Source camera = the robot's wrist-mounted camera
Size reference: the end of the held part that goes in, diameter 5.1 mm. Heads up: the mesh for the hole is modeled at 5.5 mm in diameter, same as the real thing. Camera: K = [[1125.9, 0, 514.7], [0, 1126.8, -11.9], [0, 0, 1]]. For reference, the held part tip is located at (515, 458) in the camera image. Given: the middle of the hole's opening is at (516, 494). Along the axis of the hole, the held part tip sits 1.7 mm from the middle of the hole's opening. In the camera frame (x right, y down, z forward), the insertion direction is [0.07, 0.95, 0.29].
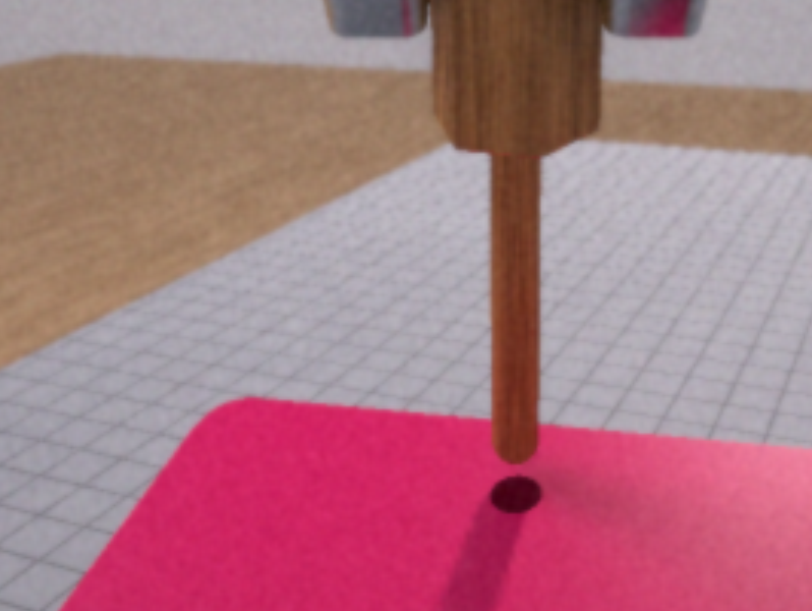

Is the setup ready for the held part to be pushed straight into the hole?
No. Tilt the held part's rear end 4° to the left, pivoting on its tip. Move the held part 0.0034 m toward the viewer. Then push it straight in.
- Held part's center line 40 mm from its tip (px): (515, 111)
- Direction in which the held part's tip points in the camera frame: [0.00, 0.96, 0.29]
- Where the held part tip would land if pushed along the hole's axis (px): (516, 471)
